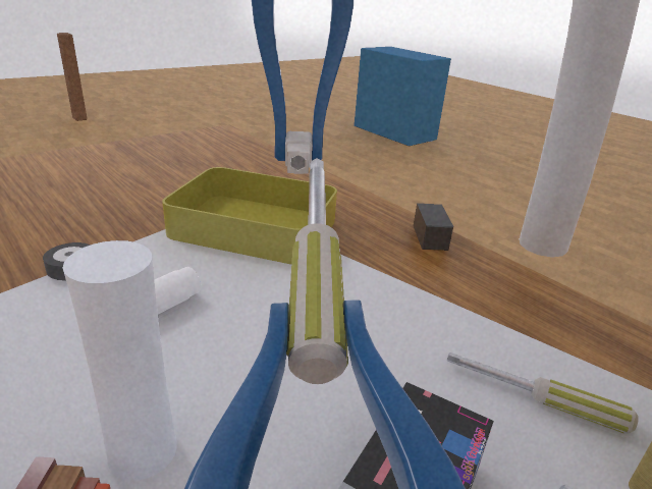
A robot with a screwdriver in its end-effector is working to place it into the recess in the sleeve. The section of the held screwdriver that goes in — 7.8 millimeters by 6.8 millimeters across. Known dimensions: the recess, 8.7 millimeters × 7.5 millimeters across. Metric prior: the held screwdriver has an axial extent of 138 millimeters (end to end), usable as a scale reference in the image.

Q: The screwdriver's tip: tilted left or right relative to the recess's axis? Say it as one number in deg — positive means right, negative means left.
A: +1
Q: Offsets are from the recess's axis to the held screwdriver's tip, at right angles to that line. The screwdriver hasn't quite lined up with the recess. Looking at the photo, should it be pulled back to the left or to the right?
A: It should be pulled back to the left.
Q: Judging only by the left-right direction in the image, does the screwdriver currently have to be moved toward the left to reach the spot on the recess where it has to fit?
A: Yes
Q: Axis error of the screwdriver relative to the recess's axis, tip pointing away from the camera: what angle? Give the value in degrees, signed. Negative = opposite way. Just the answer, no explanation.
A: -1
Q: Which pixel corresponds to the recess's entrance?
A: (298, 163)
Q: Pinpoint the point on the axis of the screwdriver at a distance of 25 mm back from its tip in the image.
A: (317, 187)
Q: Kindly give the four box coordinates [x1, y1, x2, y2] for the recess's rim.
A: [291, 155, 305, 169]
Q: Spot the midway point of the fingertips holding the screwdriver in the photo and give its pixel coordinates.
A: (316, 308)
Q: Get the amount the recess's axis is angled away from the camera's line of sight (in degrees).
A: 26°
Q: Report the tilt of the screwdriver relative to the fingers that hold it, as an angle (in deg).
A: 12°
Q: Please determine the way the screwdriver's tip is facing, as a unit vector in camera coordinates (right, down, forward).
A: [-0.02, -0.59, 0.81]
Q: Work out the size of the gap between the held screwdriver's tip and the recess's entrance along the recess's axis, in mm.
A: 1.8 mm
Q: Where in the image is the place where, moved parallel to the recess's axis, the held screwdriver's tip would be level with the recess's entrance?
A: (316, 162)
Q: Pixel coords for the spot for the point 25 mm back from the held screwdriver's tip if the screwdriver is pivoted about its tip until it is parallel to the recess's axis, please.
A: (317, 186)
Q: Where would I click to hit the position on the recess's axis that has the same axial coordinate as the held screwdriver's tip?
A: (298, 164)
